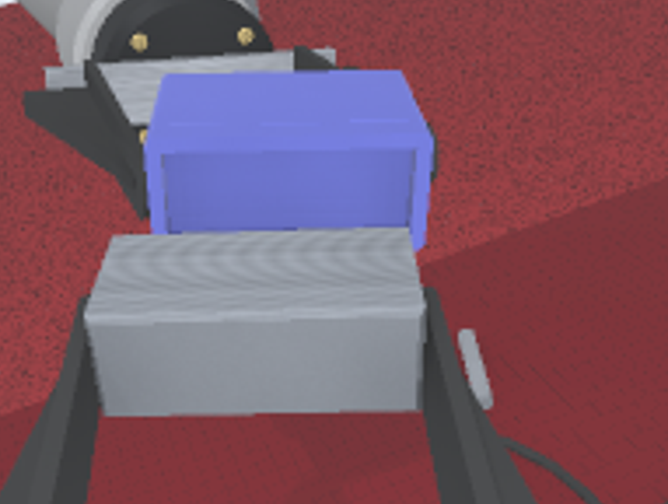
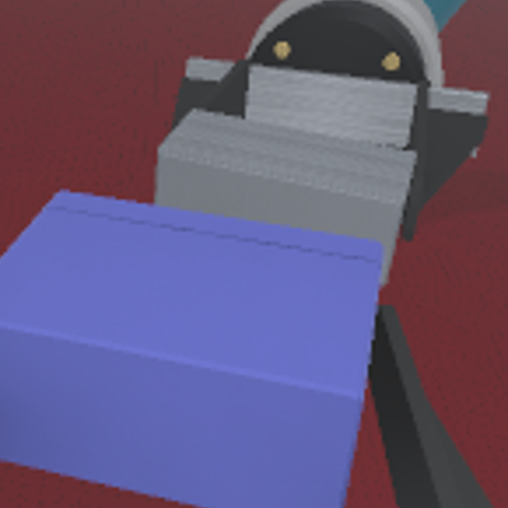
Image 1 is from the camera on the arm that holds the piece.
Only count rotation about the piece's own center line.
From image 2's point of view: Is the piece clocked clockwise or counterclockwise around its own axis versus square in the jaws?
Clockwise

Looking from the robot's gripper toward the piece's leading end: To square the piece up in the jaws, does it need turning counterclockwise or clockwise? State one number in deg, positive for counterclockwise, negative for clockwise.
-2.3
